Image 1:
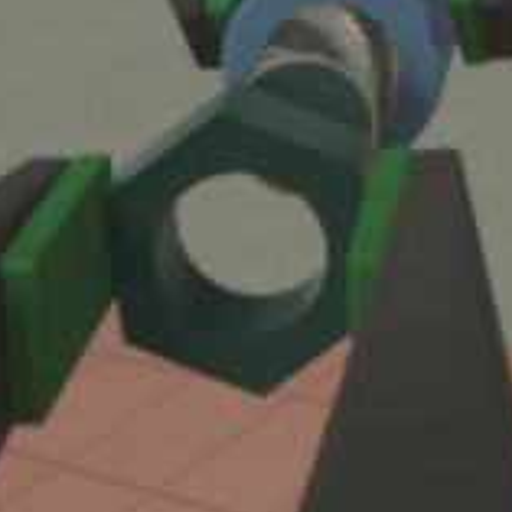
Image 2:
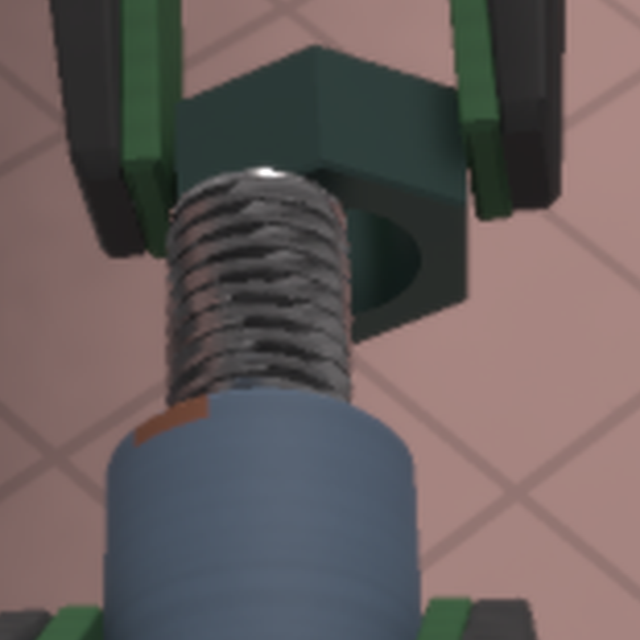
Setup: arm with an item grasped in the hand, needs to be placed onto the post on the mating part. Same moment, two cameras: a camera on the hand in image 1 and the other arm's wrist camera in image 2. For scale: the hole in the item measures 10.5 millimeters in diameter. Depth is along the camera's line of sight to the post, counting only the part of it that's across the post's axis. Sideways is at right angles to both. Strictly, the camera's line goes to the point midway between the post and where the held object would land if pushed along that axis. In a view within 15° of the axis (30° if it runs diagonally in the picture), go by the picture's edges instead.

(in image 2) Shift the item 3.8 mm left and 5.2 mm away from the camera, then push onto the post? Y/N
No. That move goes the wrong way. Shift the item 3.8 mm left and 5.2 mm towards the camera. Then push it straight on.

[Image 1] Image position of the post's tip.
[303, 128]

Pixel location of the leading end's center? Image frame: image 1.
[258, 217]

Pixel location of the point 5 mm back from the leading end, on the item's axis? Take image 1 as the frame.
[248, 239]

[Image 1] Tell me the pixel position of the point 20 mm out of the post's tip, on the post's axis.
[259, 220]

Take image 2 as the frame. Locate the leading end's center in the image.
[327, 263]

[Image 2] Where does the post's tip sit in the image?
[257, 221]

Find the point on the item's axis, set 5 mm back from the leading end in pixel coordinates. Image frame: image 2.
[323, 194]

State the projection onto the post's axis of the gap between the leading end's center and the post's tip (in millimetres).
0.9 mm

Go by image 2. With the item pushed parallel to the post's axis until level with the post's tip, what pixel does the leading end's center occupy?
[327, 276]

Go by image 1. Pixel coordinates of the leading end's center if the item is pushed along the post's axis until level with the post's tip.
[260, 213]
